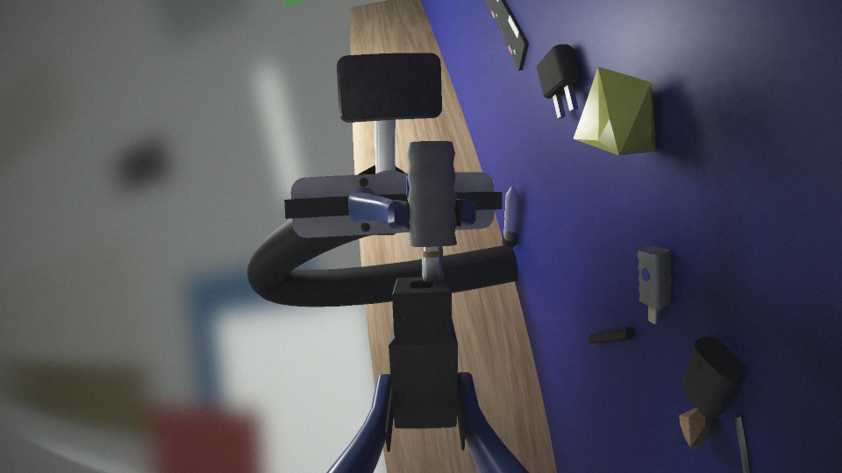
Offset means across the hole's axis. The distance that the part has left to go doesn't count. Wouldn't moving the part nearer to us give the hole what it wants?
Yes
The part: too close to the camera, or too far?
Too far
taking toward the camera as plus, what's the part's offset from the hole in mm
-4.9 mm
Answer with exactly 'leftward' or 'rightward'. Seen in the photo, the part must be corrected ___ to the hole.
leftward
